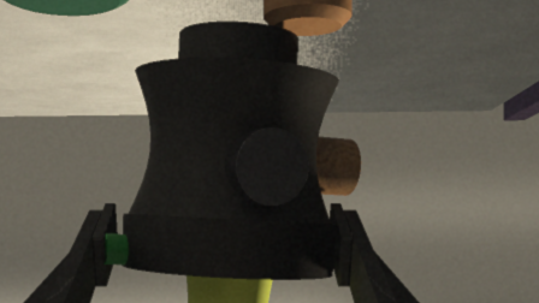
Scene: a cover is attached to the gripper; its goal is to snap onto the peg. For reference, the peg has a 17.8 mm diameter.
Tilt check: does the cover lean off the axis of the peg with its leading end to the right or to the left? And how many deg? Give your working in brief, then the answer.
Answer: Leading end at (238, 35)
50 mm back along its center line: (226, 282)
If it were straight, that would be at (238, 282)
The difference has a component of 12.7 px to the left
At about 4.92 px/mm, that's 12.7 / 4.92 = 2.6 mm
Its tail end leans asin(2.6 / 50) = 3° that way, so its leading end points to the right
Answer: Right, 3 degrees
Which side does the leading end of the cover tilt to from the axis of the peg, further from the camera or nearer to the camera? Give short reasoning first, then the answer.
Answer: If it were straight, the cover would be seen about 75° from end-on
It's seen about 77° from end-on
Its tail end leans 77 - 75 = 2° further from the camera, so its leading end points nearer to the camera
Answer: Nearer
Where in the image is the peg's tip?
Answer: (307, 27)
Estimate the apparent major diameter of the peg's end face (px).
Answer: 68 px
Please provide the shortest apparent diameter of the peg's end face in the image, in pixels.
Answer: 19 px
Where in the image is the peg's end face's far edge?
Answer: (305, 36)
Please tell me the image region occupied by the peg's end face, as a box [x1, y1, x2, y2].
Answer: [273, 17, 341, 36]
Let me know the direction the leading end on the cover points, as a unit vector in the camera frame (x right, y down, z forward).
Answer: [0.05, -1.00, -0.03]
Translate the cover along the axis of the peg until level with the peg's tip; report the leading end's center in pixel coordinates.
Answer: (238, 27)
